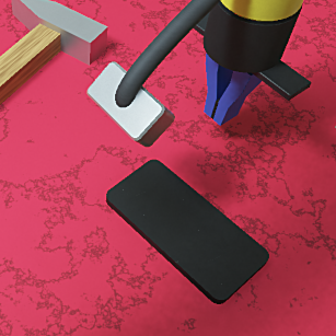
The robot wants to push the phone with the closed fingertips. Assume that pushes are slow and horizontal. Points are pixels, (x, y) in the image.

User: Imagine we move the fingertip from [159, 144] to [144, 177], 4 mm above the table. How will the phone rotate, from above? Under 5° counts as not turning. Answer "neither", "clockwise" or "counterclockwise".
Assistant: counterclockwise
